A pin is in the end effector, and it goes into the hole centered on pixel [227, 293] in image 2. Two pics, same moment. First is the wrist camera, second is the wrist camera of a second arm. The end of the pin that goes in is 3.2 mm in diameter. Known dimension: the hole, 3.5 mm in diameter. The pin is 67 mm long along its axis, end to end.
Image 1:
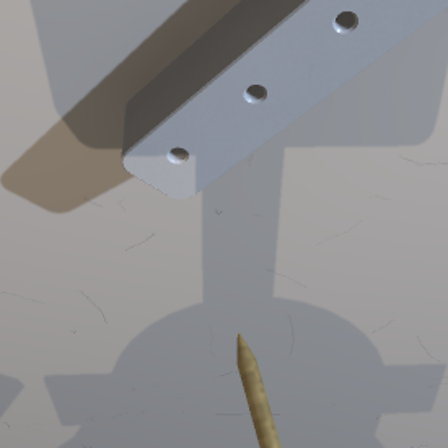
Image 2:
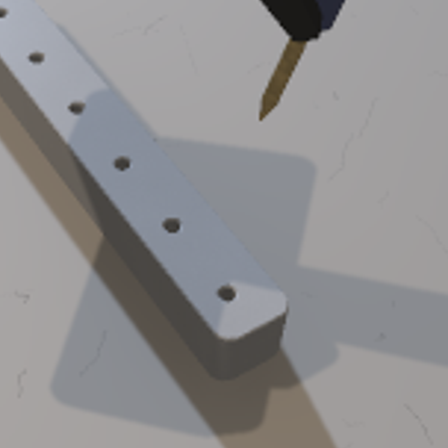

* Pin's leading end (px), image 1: (238, 334)
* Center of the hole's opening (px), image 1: (177, 155)
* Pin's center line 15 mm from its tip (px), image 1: (264, 424)
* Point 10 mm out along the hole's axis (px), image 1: (178, 192)
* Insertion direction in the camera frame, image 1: [-0.11, -0.76, 0.64]
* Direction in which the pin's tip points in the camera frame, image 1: [-0.29, -0.87, 0.39]
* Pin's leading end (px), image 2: (260, 120)
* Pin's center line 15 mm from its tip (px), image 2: (291, 55)
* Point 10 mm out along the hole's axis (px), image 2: (231, 264)
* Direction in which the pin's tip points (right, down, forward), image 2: [-0.32, 0.71, 0.63]
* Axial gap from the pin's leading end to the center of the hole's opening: 41 mm
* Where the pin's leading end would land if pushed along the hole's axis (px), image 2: (240, 258)
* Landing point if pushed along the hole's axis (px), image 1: (227, 158)

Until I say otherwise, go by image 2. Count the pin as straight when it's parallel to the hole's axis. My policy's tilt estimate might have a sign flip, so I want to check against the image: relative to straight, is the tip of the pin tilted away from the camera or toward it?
The tip is tilted toward the camera.

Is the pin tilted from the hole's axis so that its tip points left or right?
Left

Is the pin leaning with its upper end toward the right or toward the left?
Its upper end is leaning toward the right.

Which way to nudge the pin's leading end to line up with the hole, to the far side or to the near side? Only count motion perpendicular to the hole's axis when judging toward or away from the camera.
Near side

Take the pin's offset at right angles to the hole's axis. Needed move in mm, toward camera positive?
10 mm

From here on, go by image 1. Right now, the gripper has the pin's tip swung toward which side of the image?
Left

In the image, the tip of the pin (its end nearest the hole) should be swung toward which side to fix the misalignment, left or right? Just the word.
right
